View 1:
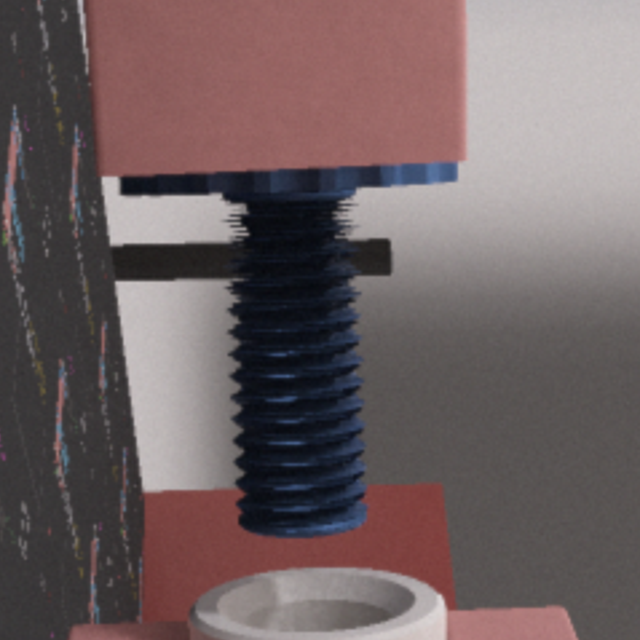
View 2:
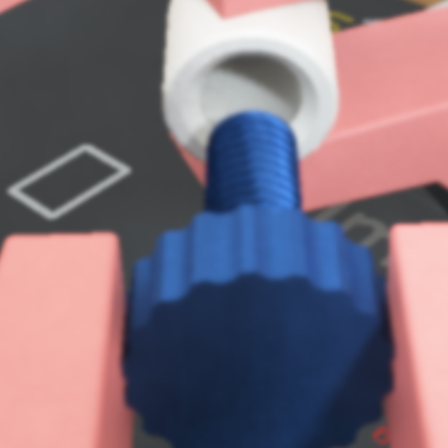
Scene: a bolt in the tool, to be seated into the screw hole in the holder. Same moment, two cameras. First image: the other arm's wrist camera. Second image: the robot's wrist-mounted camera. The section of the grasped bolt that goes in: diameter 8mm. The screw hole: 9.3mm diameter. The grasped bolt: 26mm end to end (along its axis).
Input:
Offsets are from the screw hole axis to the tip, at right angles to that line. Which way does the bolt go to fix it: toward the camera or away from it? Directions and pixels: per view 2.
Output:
Toward the camera, 0.6 mm.

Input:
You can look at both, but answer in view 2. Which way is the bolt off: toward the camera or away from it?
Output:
Away from the camera, 0.6 mm.
